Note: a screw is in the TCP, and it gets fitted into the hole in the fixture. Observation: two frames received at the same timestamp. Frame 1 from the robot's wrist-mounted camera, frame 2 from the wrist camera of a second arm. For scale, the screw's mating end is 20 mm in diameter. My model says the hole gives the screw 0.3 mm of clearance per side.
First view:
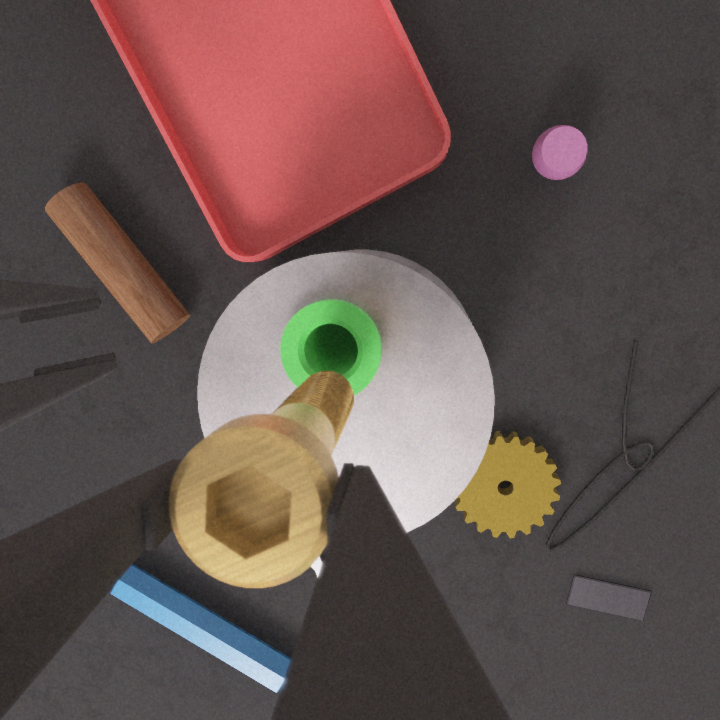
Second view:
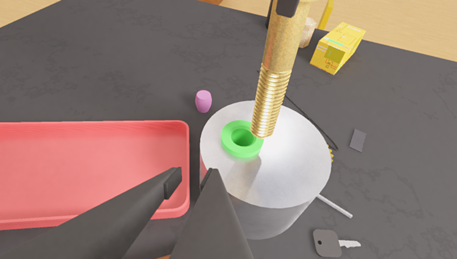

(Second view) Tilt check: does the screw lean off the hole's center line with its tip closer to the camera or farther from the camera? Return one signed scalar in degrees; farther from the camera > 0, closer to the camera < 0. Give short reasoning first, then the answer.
If it were straight, the screw would be seen about 43° from end-on
It's seen about 45° from end-on
Its back end leans 45 - 43 = 2° farther from the camera, so its tip points closer to the camera
Answer: -2
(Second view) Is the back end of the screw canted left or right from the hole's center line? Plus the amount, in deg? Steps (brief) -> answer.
Tip at (261, 130)
50 mm back along its center line: (273, 79)
If it were straight, that would be at (277, 81)
The difference has a component of 3.9 px left
At about 1.51 px/mm, that's 3.9 / 1.51 = 2.6 mm
Its back end leans asin(2.6 / 50) = 3° that way, so its tip points right
Answer: left, 3°
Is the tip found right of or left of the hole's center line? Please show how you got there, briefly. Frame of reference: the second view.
Tip at (261, 130), hole at (242, 135)
Gap along the axis ≈ 13.4 mm
Pushed straight in, it lands at (258, 140)
Its miss has a component of 16.5 px right
Scale that way ≈ 1.15 px/mm
Offset = 16.5 / 1.15 = 14.3 mm
Answer: right
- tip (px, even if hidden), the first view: (327, 397)
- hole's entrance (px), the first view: (330, 351)
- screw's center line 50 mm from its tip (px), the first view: (305, 428)
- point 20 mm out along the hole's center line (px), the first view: (321, 361)
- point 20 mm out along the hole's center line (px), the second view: (246, 120)
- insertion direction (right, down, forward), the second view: [-0.10, 0.65, 0.75]
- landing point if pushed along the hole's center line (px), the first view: (332, 388)
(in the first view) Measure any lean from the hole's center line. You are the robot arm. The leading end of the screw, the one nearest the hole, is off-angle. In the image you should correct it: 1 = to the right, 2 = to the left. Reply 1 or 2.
1
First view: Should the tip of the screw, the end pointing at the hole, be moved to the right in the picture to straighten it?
Yes
